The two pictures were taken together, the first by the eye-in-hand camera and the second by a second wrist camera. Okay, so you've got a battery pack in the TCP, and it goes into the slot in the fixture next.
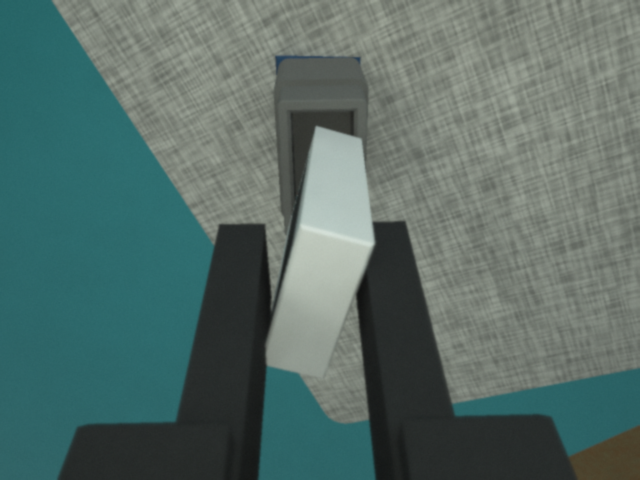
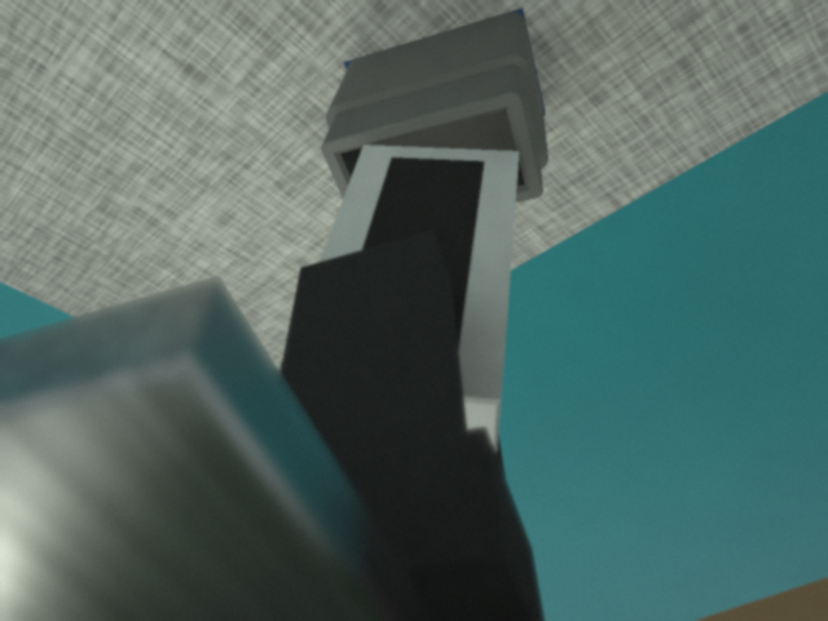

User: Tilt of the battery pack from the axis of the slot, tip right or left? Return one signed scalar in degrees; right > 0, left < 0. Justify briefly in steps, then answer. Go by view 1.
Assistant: Tip at (323, 183)
50 mm back along its center line: (317, 262)
If it were straight, that would be at (329, 275)
The difference has a component of 11.3 px left
At about 4.3 px/mm, that's 11.3 / 4.3 = 2.6 mm
Its back end leans asin(2.6 / 50) = 3° that way, so its tip points right
Answer: +3
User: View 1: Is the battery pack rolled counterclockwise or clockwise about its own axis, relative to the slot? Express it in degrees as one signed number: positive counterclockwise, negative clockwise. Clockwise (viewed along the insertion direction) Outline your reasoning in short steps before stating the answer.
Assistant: Across its tip, its midline runs from (303, 178) to (343, 188)
Matched to the slot, that would run from (303, 183) to (344, 183)
So it's rolled about 16° clockwise
Answer: -16
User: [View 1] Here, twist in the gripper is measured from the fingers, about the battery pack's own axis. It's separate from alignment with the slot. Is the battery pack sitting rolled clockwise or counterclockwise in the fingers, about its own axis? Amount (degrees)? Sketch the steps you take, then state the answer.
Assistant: Across its tip, its midline runs from (303, 178) to (343, 188)
Square in the fingers, that would run from (303, 183) to (344, 183)
So it's rolled about 16° clockwise
Answer: Clockwise, 16°
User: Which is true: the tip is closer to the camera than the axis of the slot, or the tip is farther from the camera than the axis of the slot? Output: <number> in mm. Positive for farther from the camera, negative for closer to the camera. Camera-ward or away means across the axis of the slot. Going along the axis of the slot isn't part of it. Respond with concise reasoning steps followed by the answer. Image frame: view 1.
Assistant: View 1: tip at (323, 183), slot at (323, 173)
View 2: tip at (441, 174), slot at (432, 171)
Let g be the gap along the axis, d the offset away from view 1's camera, and s the offset to the right in view 1
s ≈ -0.1 mm
In view 1 it looks 3.1 mm out along the axis: 0.41 g + 0.91 d = 3.1
In view 2 it looks 0.3 mm out along the axis: 0.49 g - 0.41 d - 0.77 s = 0.3
Solving: g = 2.4 mm, d = 2.3 mm
Answer: +2.3
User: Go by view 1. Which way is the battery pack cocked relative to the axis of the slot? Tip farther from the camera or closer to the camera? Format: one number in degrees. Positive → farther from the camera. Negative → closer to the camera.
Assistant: +4
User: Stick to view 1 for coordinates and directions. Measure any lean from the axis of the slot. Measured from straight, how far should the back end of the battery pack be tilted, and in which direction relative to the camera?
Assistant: 4°, away from the camera
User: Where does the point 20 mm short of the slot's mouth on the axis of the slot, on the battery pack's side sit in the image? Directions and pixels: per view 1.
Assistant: (325, 202)
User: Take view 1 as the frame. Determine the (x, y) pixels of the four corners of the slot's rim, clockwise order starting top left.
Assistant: (290, 113), (354, 112), (352, 226), (295, 227)
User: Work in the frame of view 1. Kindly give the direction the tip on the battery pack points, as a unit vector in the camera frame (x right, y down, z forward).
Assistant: [0.04, -0.46, 0.88]
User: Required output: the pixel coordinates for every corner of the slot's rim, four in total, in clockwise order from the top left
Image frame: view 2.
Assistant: (339, 155), (506, 111), (525, 187), (368, 222)
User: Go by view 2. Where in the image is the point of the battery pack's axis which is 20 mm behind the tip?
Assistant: (429, 228)
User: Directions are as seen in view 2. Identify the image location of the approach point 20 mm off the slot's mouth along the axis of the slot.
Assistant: (424, 218)
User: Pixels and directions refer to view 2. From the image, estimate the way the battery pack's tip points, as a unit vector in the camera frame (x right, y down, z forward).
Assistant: [0.15, -0.71, 0.69]
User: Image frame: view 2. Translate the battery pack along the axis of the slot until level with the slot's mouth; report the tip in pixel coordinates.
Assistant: (441, 168)
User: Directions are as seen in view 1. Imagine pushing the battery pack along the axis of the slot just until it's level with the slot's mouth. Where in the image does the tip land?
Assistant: (323, 180)
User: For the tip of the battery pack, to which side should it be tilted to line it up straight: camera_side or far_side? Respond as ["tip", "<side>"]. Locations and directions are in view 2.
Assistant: ["tip", "far_side"]
